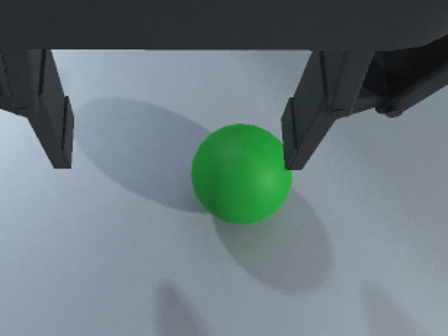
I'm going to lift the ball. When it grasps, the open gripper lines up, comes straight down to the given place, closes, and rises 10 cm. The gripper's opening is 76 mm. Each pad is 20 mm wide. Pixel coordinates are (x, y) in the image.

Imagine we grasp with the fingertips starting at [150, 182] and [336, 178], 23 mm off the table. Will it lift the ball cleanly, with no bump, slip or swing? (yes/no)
yes
